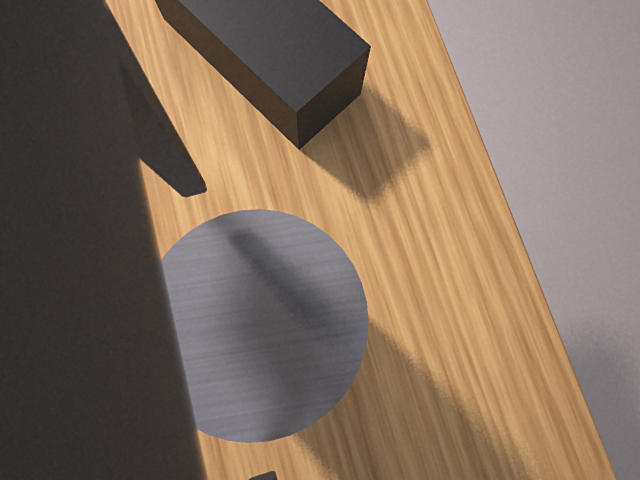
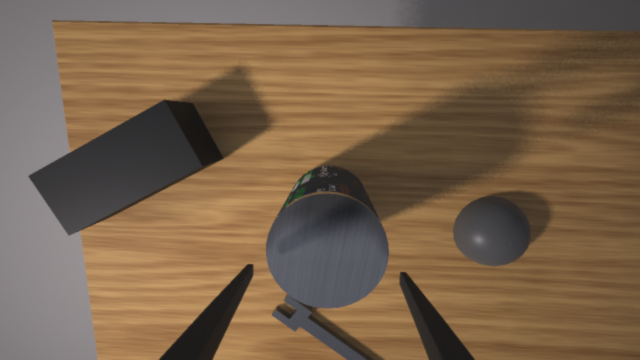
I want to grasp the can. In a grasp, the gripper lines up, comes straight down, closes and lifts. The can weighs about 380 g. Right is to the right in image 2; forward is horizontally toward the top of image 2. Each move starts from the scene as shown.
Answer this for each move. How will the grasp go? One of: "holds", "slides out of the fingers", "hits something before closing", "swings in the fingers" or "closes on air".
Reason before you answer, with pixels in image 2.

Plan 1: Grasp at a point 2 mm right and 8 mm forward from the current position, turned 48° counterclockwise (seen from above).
Open fingertips: (279, 305) and (382, 208)
Their height above the table: 121 mm
Way in: clear.
Between the pads: nothing. They close 11 mm short of it.
Answer: closes on air

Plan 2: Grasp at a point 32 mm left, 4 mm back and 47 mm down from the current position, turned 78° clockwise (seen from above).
Open fingertips: (270, 190) and (293, 296)
Their height above the table: 75 mm
Way in: clear.
The fingers overlap it by 35 mm from their tips.
They meet a corner or a slope.
That's too steep for friction to hold.
Answer: slides out of the fingers

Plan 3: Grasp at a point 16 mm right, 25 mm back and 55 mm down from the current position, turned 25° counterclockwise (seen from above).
Open fingertips: (297, 285) and (399, 248)
Their height above the table: 66 mm
Way in: clear.
The fingers overlap it by 44 mm from their tips.
They meet a corner or a slope.
That's too steep for friction to hold.
Answer: slides out of the fingers

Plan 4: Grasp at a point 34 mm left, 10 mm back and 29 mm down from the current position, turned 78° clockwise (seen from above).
Open fingertips: (263, 205) and (288, 318)
Their height above the table: 93 mm
Way in: clear.
The fingers overlap it by 17 mm from their tips.
They meet a corner or a slope.
That's too steep for friction to hold.
Answer: slides out of the fingers

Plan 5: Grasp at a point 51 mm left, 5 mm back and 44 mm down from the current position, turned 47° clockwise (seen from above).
Open fingertips: (216, 205) and (294, 288)
Their height above the table: 78 mm
Way in: clear.
Between the pads: nothing. They close 5 mm to the side of it.
Answer: closes on air
